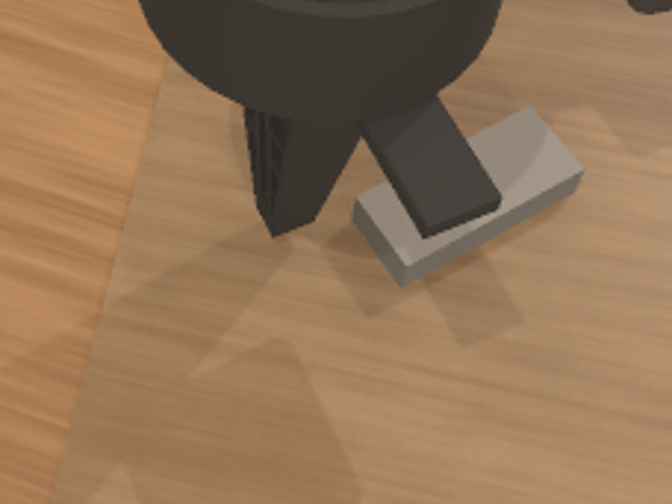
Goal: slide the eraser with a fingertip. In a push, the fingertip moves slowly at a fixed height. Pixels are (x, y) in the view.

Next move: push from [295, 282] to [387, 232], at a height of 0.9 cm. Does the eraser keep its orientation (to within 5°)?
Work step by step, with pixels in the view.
In the view, it goes mostly right.
The center of mass is at [467, 194]. Projected to the push's height, it's at [468, 190].
The push's line passes through the center of mass.
Pushing right, through the center of mass, slides it with almost no turn.
Answer: Yes
